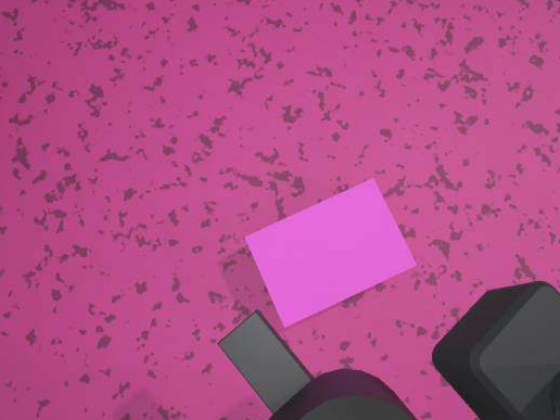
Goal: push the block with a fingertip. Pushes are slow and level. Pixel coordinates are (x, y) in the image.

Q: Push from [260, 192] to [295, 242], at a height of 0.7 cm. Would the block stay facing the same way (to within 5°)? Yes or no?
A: No
